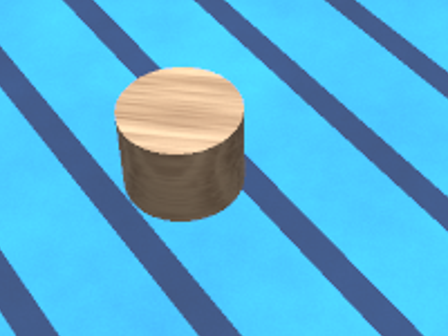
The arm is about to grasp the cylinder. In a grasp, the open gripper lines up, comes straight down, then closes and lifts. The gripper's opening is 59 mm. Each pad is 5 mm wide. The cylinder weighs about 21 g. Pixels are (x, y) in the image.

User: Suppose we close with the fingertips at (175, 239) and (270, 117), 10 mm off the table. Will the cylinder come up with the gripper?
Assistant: No
